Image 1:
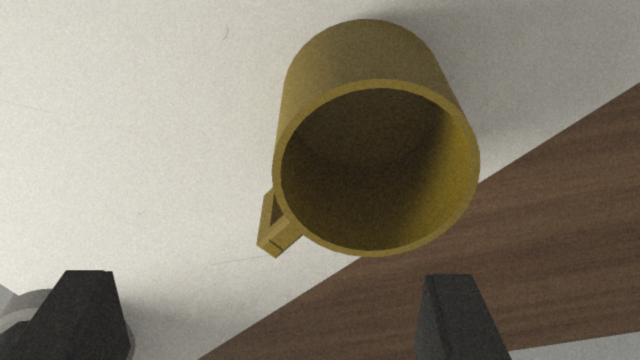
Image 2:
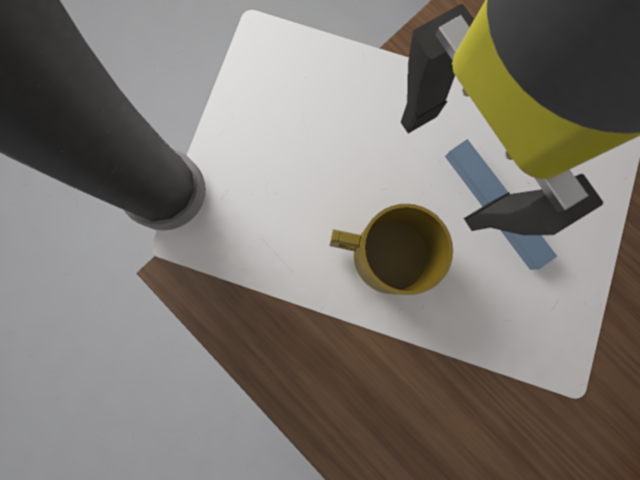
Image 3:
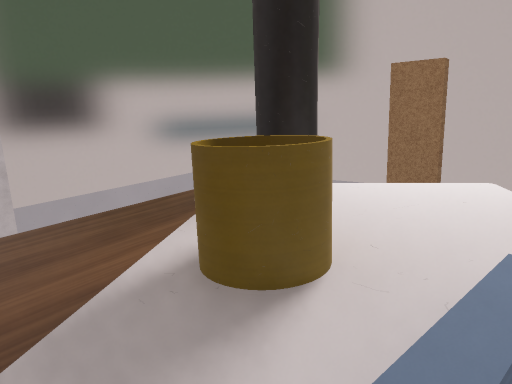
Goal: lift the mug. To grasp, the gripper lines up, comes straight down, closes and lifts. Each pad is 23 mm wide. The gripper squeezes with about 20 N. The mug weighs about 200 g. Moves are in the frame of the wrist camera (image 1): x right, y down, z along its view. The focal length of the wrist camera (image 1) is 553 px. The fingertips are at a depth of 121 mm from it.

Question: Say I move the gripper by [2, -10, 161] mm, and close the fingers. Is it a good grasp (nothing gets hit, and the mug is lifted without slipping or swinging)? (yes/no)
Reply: no
